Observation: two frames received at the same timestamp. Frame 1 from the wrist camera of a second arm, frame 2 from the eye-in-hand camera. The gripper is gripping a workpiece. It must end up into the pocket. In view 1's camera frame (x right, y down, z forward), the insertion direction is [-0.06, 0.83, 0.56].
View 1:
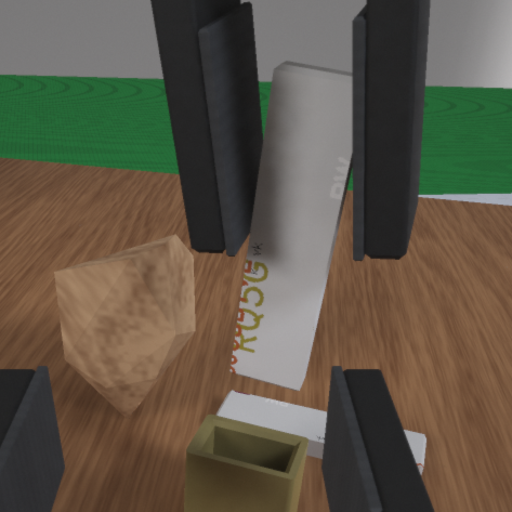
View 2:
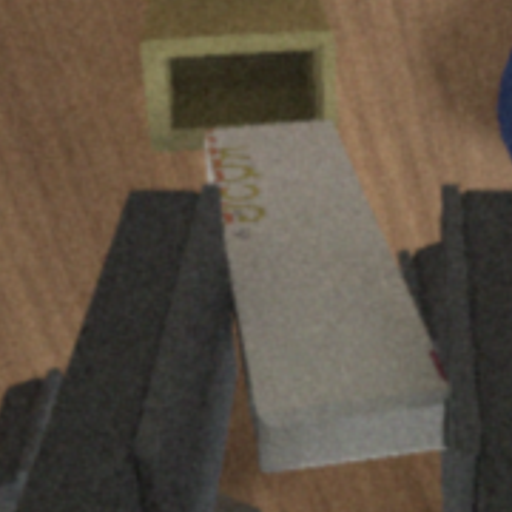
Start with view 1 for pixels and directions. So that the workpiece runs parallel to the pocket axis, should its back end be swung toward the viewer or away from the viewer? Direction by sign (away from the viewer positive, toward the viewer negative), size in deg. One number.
+1
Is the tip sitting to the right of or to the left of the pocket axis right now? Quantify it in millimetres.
2.6 mm right
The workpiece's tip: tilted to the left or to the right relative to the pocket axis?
left
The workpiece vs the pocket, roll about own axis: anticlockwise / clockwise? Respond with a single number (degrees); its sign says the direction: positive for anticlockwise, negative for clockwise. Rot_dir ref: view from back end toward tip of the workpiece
0
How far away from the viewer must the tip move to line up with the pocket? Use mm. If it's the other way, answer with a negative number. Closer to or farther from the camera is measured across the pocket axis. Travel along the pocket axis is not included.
+0.5
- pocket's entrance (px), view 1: (248, 444)
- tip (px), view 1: (267, 377)
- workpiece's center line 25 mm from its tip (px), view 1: (286, 273)
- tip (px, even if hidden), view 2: (268, 144)
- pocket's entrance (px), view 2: (241, 92)
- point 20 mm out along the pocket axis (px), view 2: (248, 147)
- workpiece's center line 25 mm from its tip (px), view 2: (295, 232)
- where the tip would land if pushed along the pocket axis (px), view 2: (260, 90)
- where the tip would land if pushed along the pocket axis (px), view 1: (259, 447)
